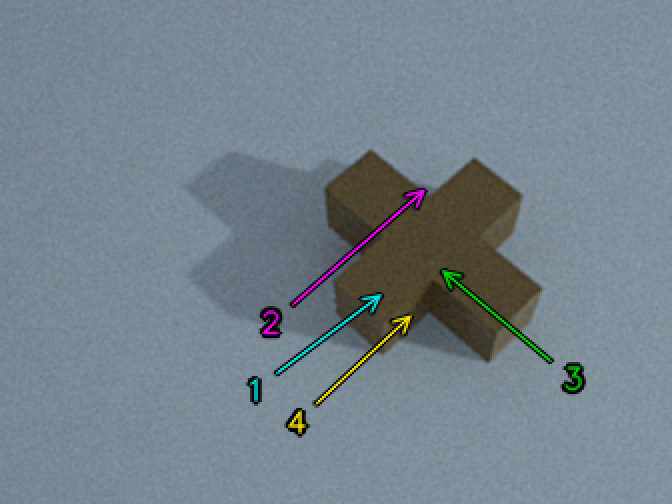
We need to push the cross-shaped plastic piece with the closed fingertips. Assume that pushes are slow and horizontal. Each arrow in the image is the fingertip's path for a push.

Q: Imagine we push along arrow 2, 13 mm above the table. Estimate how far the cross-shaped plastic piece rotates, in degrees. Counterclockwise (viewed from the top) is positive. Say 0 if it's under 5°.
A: -29
